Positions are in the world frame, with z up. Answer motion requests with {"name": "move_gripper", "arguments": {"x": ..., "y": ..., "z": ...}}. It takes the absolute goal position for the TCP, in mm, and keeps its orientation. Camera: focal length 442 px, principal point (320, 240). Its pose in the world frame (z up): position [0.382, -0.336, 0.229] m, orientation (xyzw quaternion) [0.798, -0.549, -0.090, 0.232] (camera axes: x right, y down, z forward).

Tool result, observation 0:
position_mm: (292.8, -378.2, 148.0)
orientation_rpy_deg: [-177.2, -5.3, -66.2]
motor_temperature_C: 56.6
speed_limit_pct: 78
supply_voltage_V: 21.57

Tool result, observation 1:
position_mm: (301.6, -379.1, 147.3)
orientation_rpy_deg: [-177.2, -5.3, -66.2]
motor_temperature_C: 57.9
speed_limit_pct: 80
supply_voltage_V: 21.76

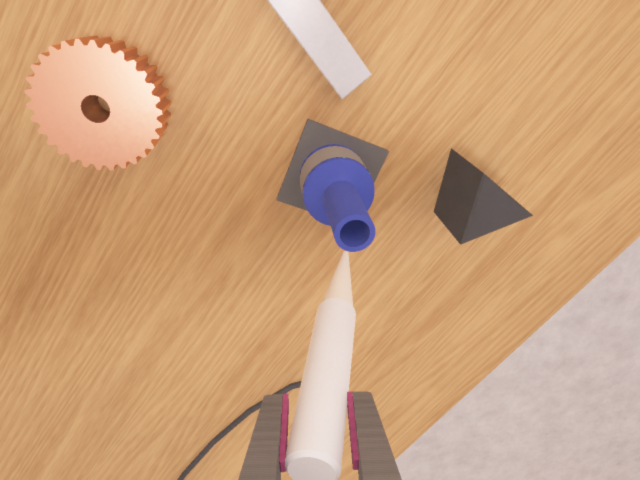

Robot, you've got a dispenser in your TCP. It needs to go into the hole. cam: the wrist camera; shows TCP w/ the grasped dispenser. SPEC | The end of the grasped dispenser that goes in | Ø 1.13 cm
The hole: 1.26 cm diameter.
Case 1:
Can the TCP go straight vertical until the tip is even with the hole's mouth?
{"name": "move_gripper", "arguments": {"x": 301.6, "y": -379.1, "z": 142.9}}
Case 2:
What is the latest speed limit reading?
80%
